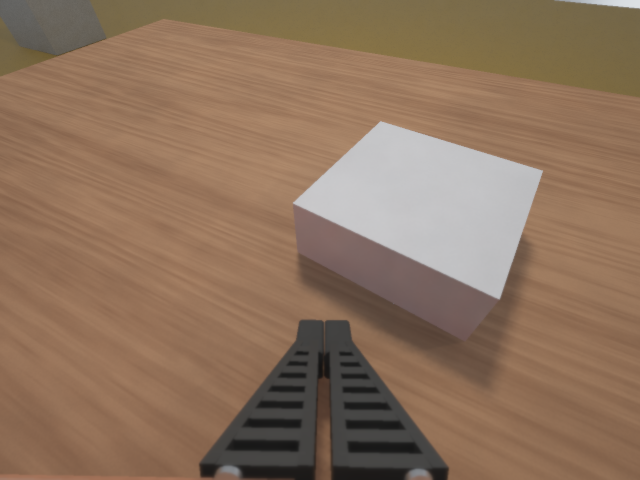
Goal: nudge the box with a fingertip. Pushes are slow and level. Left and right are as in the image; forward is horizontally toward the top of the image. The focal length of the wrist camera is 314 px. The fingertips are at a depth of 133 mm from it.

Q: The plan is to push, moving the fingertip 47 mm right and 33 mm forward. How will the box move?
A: It slides, and turns counterclockwise by about 20° (seen from above).
